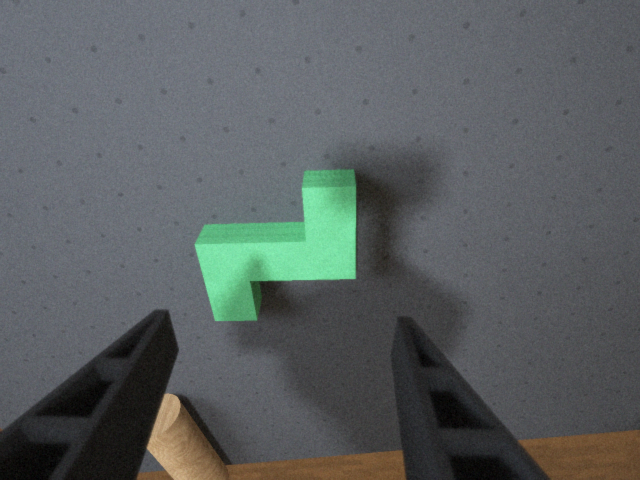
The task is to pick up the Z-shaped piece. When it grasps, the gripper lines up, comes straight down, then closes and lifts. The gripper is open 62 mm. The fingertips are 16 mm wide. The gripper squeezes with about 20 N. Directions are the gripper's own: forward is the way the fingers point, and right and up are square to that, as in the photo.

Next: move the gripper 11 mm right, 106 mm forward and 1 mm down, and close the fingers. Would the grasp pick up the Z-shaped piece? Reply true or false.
true

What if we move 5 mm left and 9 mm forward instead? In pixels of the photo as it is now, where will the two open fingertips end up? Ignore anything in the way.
(167, 306) and (372, 312)
